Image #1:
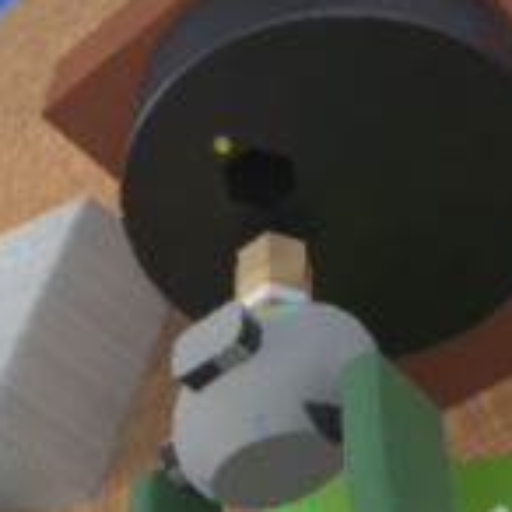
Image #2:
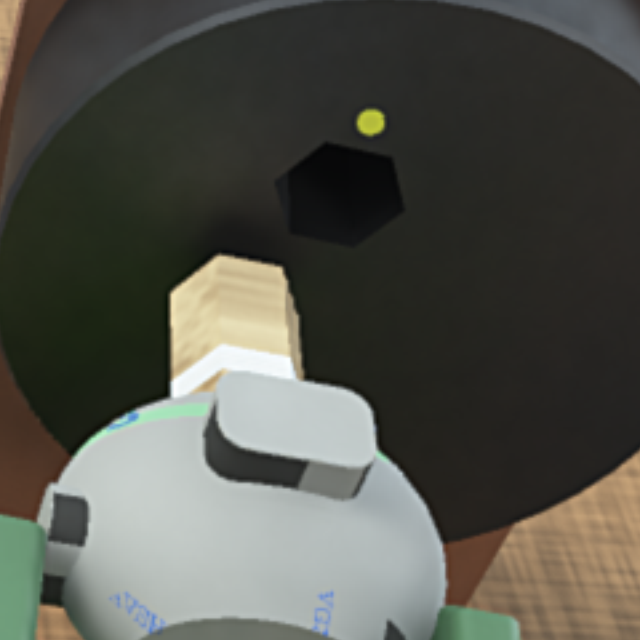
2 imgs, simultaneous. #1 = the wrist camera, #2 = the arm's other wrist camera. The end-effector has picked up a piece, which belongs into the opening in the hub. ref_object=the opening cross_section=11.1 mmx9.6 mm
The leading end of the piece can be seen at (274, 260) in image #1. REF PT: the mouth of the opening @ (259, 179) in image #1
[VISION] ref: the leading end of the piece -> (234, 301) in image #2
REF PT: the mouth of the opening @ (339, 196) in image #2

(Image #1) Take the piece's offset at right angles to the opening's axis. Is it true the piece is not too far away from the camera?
No

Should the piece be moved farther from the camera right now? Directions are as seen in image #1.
No

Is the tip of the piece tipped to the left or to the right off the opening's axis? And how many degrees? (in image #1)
left, 1°

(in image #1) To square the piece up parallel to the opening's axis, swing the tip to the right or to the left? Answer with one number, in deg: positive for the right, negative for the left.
1

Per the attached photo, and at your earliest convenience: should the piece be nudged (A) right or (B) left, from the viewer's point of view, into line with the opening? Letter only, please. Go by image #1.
B

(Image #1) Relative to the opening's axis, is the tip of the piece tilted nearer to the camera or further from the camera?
further

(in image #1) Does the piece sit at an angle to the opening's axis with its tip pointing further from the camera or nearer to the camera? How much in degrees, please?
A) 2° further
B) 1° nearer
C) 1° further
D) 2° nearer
A
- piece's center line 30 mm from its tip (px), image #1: (275, 416)
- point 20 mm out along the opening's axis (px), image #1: (256, 276)
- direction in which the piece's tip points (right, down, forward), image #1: [0.04, -0.67, 0.74]
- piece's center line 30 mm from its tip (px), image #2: (247, 575)
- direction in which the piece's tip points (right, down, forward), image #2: [0.02, -0.70, 0.72]
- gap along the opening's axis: 0.37 cm
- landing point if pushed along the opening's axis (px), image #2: (234, 273)
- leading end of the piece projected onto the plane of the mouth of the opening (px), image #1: (274, 243)

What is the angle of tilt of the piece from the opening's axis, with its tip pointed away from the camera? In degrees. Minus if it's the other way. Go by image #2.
0
